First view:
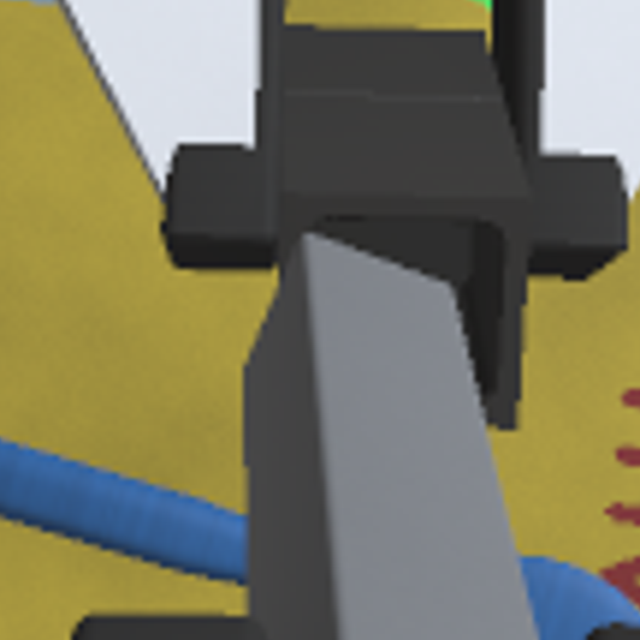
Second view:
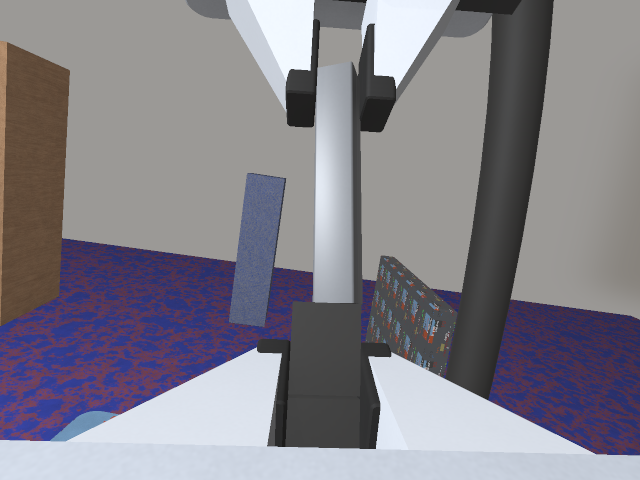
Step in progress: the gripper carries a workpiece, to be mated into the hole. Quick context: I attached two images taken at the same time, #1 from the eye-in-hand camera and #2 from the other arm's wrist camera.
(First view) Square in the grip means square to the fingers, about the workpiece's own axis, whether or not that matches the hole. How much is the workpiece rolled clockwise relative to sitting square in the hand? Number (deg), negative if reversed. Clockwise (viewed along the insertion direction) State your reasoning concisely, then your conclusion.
Across its tip, its midline runs from (270,303) to (423,359)
Square in the fingers, that would run from (264,330) to (429,332)
So it's rolled about 20° clockwise
So: 20
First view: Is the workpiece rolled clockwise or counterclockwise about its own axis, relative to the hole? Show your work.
Across its tip, its midline runs from (270,303) to (423,359)
Matched to the hole, that would run from (264,330) to (429,332)
So it's rolled about 20° clockwise
So: clockwise
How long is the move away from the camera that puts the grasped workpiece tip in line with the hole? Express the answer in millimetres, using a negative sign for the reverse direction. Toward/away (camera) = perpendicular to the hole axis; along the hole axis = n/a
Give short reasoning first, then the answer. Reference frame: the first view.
The first view: tip at (347,331), hole at (402,313)
The second view: tip at (338,303), hole at (325,304)
Let g be the gap along the axis, d the offset away from the first view's camera, and s the offset to the right in the first view
s ≈ -3.8 mm
In the first view it looks 0.8 mm out along the axis: 0.39 g + 0.92 d + 0.03 s = 0.8
In the second view it looks 0.3 mm out along the axis: 1.0 g - 0.05 d + 0.01 s = 0.3
Solving: g = 0.4 mm, d = 0.8 mm
So: -0.8
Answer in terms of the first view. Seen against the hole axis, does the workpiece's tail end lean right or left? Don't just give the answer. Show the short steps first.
Tip at (347,331)
30 mm back along its center line: (374,547)
If it were straight, that would be at (360,551)
The difference has a component of 15.0 px right
At about 18.15 px/mm, that's 15.0 / 18.15 = 0.8 mm
Its tail end leans asin(0.8 / 30) = 2° that way, so its tip points left
So: right
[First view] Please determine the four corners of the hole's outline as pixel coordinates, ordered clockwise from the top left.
(310,221), (501,226), (491,402), (304,398)
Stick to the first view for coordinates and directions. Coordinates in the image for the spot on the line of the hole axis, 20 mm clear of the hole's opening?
(417,446)
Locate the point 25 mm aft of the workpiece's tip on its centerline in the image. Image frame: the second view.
(338,213)
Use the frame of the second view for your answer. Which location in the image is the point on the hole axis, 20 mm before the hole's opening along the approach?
(327,231)
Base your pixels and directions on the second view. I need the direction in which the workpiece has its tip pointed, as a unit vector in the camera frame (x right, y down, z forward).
[-0.01, 0.98, -0.21]
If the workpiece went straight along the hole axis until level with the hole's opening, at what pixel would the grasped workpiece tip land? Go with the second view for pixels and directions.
(338,305)
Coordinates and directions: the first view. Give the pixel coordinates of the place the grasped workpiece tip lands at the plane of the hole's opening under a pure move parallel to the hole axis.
(347,329)
